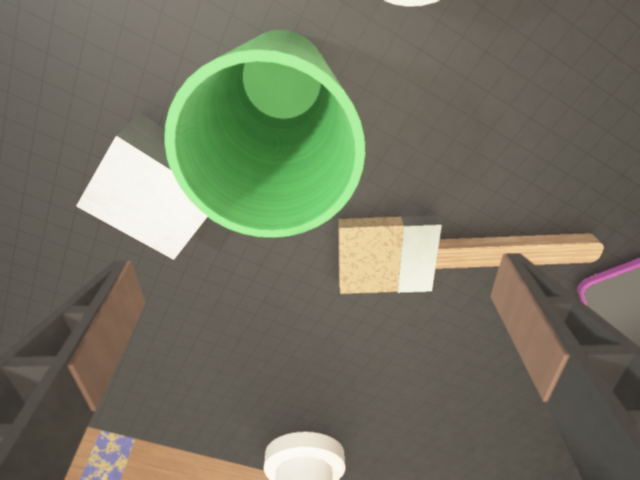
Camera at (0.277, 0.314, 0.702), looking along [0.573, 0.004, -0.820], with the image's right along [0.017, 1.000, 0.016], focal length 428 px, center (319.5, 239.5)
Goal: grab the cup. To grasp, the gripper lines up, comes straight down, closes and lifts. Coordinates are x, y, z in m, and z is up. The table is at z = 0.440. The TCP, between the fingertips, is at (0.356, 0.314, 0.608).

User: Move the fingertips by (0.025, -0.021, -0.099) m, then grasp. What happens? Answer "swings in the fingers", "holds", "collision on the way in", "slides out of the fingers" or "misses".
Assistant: slides out of the fingers
